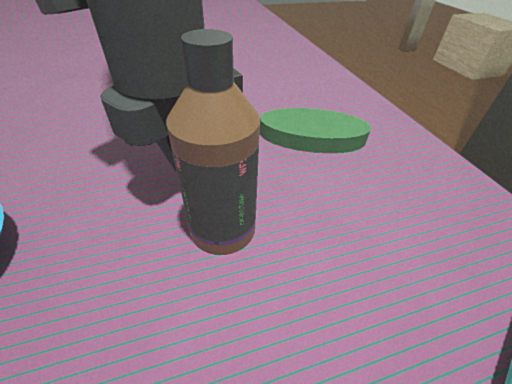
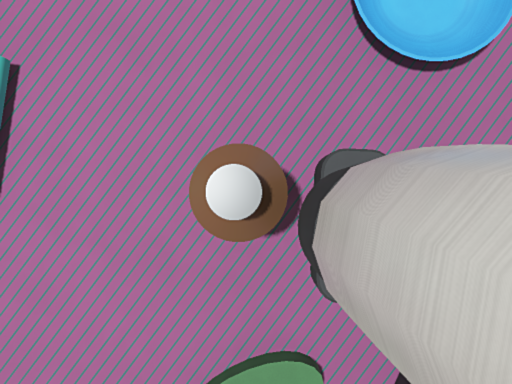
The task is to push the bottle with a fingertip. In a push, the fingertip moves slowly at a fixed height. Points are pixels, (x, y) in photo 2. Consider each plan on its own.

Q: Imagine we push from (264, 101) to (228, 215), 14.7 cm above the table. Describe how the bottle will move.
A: It starts to tip over.

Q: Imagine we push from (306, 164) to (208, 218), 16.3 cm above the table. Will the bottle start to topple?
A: Yes.
